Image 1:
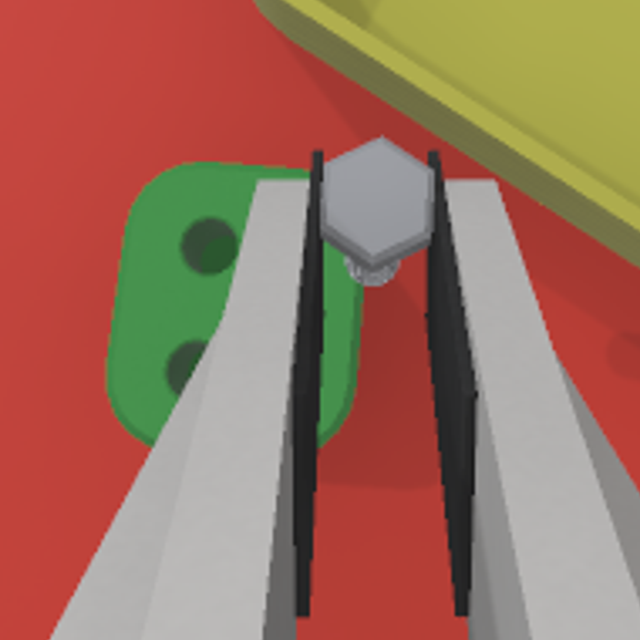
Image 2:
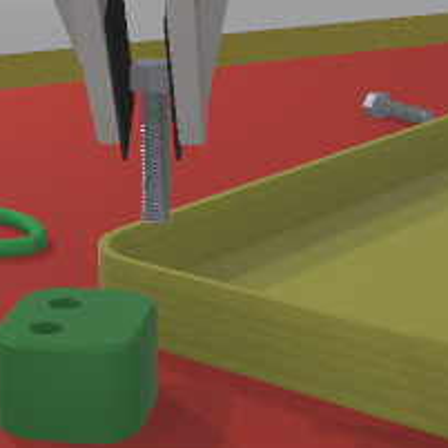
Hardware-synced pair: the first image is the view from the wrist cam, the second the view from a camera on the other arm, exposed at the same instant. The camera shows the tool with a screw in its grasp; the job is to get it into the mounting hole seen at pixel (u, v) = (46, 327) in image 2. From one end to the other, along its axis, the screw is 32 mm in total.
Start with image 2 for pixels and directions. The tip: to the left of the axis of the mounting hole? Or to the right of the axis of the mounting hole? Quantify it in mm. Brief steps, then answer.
Tip at [155, 220], mounting hole at [46, 327]
Gap along the axis ≈ 19.8 mm
Pushed straight in, it lands at [156, 311]
Its miss has a component of 110.0 px to the right
Scale that way ≈ 4.87 px/mm
Offset = 110.0 / 4.87 = 22.6 mm
Final answer: right, 22.6 mm
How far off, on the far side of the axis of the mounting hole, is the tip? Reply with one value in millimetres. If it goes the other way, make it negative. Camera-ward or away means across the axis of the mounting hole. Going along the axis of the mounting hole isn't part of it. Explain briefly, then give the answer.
Tip at [155, 220], mounting hole at [46, 327]
Gap along the axis ≈ 19.8 mm
Pushed straight in, it lands at [156, 311]
Its miss has a component of 13.4 px further from the camera
Scale that way ≈ 1.72 px/mm
Offset = 13.4 / 1.72 = 7.8 mm
Final answer: 7.8
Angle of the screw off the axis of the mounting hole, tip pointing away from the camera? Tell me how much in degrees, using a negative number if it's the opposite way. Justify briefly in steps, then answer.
If it were straight, the screw would be seen about 73° from end-on
It's seen about 77° from end-on
Its tail end leans 77 - 73 = 4° further from the camera, so its tip points nearer to the camera
Final answer: -4
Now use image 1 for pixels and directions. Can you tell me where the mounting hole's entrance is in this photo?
[195, 371]
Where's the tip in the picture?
[372, 259]
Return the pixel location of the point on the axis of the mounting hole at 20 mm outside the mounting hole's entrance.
[170, 369]
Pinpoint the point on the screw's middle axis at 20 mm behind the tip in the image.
[375, 225]
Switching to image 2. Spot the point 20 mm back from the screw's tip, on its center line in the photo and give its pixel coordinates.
[155, 122]
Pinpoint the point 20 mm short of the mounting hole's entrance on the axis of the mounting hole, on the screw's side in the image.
[43, 233]
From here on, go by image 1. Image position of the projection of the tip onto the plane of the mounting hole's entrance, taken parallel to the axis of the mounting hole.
[370, 275]
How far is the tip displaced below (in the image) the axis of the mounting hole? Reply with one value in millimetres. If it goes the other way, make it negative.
-11.3
